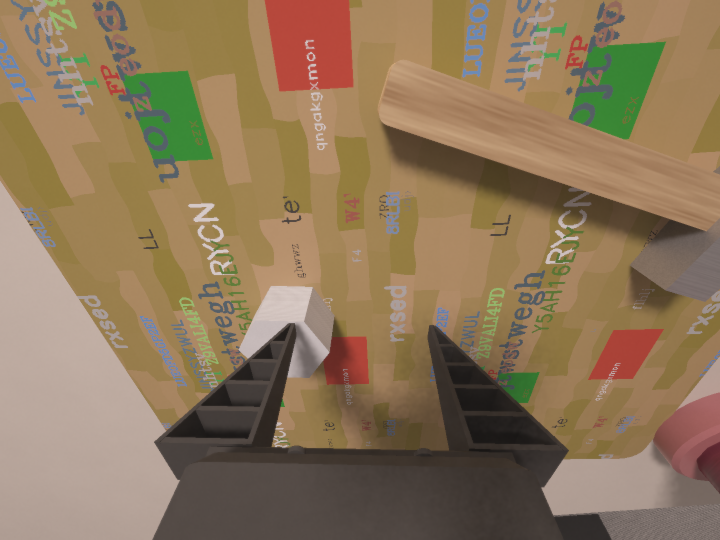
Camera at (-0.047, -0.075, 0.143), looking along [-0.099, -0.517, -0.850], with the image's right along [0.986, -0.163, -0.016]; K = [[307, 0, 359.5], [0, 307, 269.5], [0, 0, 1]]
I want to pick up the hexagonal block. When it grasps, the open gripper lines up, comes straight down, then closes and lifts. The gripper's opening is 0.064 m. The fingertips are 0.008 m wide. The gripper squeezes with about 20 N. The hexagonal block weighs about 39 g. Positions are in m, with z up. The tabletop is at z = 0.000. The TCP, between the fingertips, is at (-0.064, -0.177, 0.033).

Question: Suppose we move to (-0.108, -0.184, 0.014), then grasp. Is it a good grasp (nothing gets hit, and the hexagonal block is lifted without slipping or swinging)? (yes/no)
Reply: yes

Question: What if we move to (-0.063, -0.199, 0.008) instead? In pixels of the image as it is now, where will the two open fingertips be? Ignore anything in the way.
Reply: (316, 327) and (424, 329)

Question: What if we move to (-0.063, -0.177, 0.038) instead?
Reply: (295, 337) and (432, 339)

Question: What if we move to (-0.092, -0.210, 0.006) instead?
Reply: (275, 344) and (378, 346)
